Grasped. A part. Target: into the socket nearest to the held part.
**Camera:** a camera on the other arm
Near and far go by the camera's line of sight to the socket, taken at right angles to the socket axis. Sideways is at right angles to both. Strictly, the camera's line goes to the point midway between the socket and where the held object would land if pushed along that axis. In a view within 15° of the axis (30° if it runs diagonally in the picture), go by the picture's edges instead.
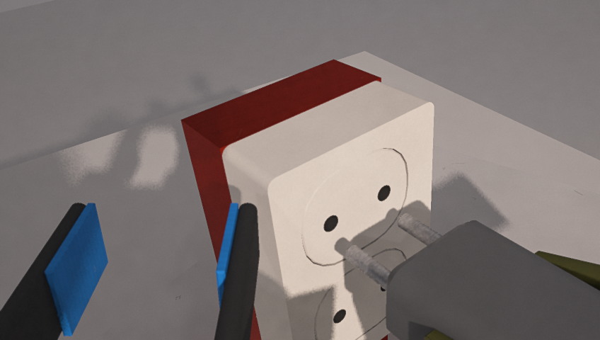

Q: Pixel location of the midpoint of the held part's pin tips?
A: (376, 235)
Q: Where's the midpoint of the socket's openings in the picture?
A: (358, 207)
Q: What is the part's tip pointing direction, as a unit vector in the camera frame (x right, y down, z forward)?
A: [-0.61, -0.41, 0.67]
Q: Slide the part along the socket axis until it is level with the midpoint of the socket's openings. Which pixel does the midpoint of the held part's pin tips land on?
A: (358, 222)
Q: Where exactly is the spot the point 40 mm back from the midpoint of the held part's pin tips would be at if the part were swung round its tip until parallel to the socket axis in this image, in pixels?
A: (506, 323)
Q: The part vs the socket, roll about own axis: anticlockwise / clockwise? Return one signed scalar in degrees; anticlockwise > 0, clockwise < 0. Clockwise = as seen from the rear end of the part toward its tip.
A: -1
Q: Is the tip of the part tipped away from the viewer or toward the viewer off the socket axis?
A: Toward
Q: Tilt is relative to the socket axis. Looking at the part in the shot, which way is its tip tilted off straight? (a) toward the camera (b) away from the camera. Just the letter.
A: a
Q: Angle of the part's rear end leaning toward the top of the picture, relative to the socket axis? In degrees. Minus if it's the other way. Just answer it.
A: 0
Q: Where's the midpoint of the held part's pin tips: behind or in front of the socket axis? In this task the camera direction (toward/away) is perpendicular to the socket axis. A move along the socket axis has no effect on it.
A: Behind
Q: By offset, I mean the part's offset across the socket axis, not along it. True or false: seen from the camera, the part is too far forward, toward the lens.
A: False
